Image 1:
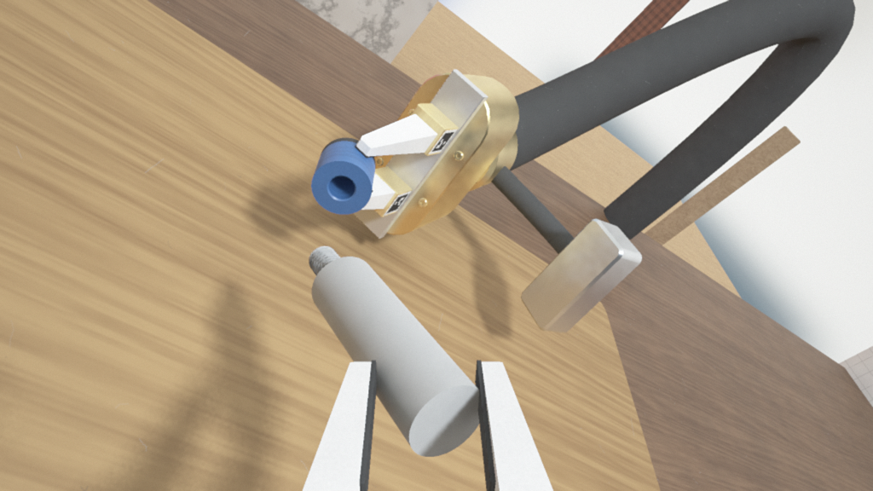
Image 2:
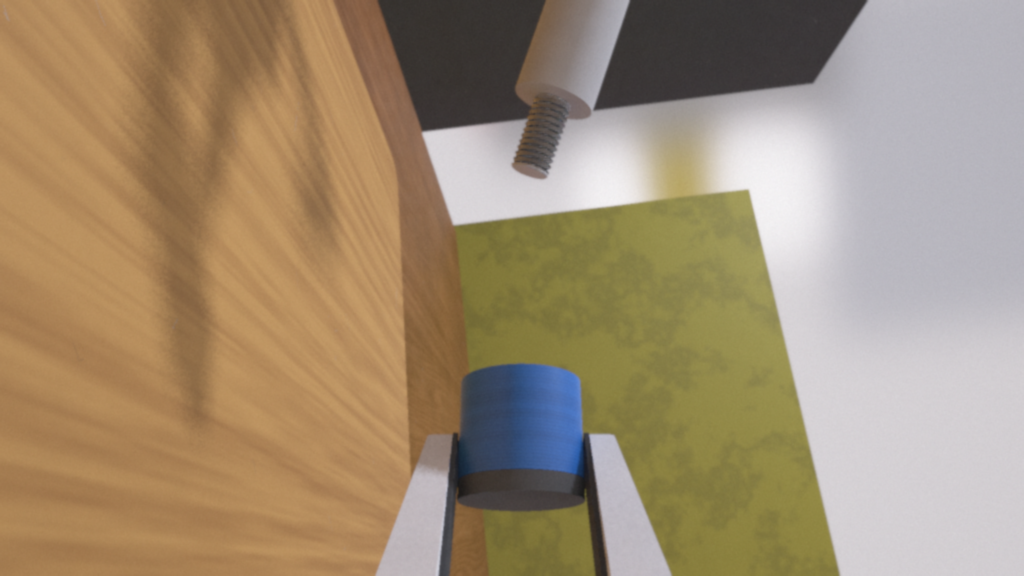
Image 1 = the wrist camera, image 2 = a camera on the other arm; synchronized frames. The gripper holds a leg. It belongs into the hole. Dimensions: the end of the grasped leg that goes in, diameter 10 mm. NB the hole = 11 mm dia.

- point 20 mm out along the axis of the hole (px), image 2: (519, 298)
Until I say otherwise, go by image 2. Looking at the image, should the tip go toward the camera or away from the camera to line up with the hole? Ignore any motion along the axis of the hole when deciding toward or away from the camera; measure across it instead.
toward
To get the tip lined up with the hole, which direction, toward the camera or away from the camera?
toward
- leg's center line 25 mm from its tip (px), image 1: (350, 295)
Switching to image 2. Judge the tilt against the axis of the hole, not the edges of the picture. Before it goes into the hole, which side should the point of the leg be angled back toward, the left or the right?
It should be angled back toward the right.
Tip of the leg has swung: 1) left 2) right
1
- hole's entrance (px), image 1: (341, 188)
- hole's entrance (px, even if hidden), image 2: (520, 384)
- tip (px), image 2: (529, 172)
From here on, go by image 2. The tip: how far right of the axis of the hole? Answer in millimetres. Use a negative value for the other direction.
2.4
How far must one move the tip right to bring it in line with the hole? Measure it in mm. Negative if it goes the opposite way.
-2.4
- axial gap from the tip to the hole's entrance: 55.9 mm
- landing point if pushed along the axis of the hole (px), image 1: (341, 182)
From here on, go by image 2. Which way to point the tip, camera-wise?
Toward the camera.
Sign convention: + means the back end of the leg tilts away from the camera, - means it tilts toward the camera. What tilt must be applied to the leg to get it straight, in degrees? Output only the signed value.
+21.3
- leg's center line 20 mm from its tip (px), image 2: (554, 98)
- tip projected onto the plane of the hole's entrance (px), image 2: (531, 386)
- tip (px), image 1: (322, 258)
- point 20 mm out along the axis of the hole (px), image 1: (335, 212)
